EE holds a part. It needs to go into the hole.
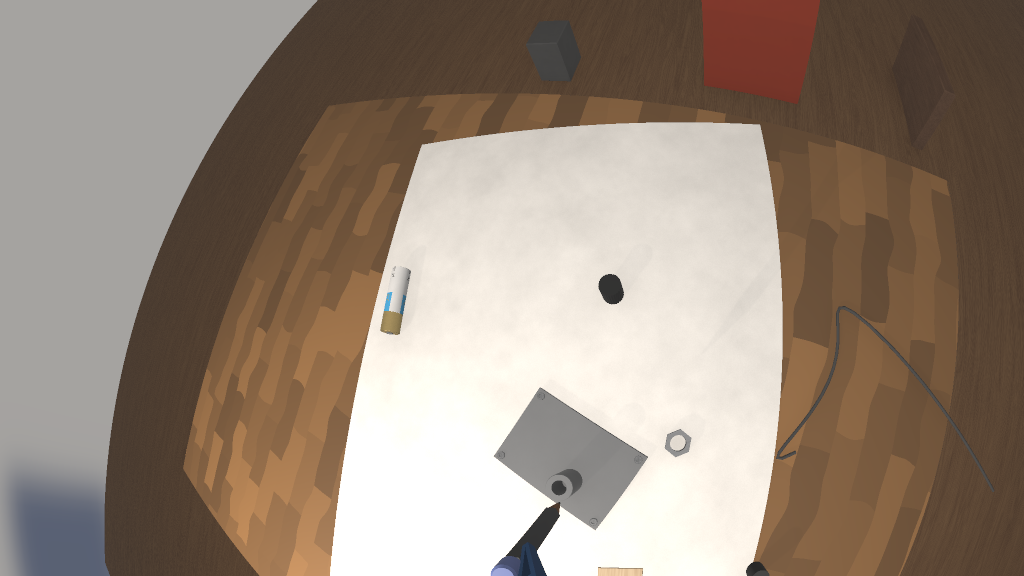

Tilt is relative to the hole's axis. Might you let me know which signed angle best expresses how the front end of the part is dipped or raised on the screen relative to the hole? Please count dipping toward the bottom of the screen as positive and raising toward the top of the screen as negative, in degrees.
-6°
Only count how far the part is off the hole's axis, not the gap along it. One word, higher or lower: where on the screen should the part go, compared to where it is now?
higher
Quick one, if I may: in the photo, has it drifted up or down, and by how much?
Down, 4.1 mm
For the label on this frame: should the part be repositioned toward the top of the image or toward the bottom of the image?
Top
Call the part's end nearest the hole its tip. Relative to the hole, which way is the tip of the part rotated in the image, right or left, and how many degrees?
Left, 3 degrees
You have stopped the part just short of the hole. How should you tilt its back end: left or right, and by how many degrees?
Left, 3°
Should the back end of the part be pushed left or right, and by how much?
Left, 3°
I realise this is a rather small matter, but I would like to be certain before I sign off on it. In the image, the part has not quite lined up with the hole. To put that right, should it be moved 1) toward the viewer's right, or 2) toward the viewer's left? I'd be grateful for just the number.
2
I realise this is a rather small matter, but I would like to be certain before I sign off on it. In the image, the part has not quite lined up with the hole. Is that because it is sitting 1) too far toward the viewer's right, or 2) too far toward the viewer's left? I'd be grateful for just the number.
1
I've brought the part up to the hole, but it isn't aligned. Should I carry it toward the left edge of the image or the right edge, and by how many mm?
The left edge, 9.4 mm
